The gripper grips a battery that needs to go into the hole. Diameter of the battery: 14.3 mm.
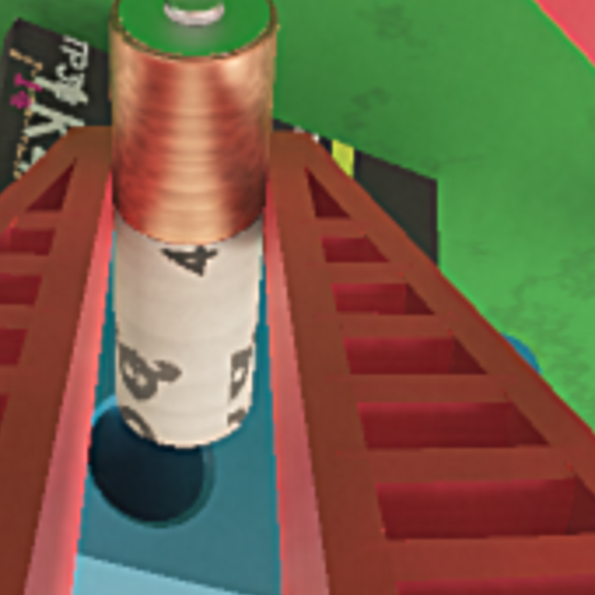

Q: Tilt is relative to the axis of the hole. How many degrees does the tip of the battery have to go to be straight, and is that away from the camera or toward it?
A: 8.1°, toward the camera

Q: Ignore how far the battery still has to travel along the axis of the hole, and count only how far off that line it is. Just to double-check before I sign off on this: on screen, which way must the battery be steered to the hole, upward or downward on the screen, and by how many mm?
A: Downward, 3.4 mm

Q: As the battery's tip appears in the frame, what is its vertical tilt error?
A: Tip tilted down
